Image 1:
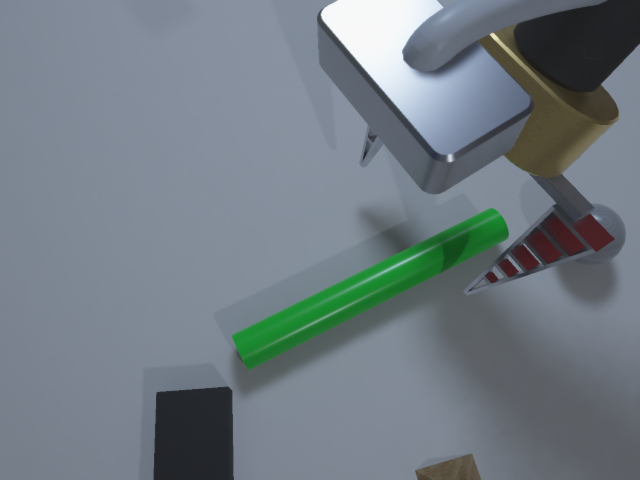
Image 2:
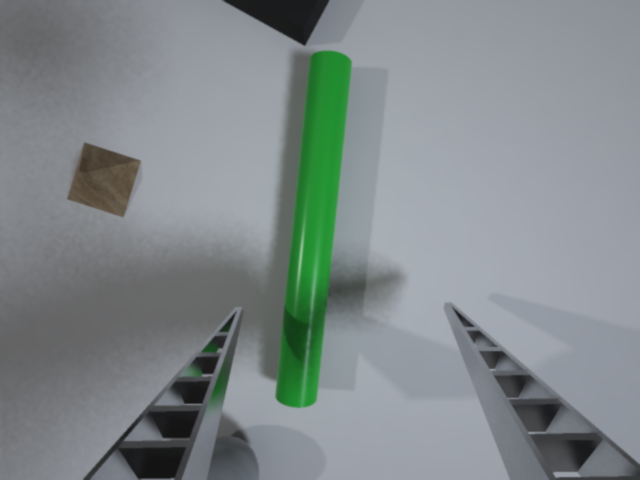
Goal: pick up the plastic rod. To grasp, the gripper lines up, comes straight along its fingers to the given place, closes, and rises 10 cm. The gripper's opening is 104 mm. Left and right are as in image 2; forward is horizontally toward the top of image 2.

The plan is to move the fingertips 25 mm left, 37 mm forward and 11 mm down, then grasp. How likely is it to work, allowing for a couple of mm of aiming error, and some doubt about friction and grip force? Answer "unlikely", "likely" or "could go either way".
could go either way
